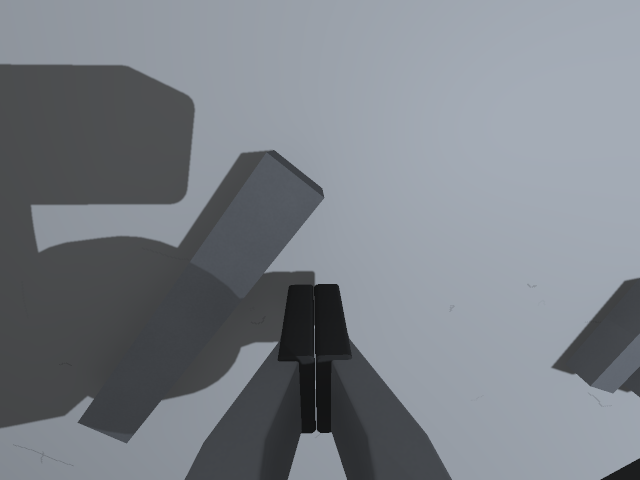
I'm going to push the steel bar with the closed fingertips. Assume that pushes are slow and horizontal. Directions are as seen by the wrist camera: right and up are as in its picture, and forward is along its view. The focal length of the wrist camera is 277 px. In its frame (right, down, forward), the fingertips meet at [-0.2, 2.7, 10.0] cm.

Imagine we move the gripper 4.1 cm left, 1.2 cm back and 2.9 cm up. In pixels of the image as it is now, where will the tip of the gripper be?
[185, 233]

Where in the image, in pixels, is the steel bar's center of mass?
[192, 312]

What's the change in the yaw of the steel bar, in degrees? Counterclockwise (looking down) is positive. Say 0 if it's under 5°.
32

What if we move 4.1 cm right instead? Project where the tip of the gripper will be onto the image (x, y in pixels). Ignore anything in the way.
[428, 314]

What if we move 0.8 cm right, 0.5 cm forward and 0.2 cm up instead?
[335, 304]
